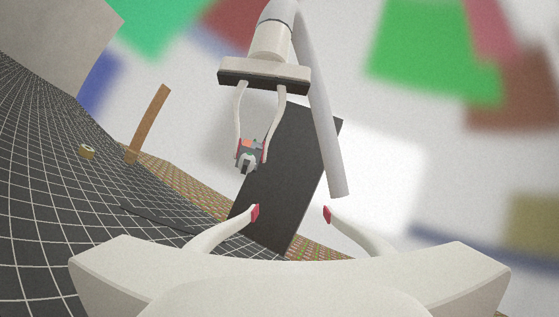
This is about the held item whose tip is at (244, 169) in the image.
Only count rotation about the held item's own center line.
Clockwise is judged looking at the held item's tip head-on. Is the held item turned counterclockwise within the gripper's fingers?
No
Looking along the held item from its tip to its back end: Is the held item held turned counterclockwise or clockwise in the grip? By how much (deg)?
10 deg clockwise
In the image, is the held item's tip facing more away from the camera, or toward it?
Toward
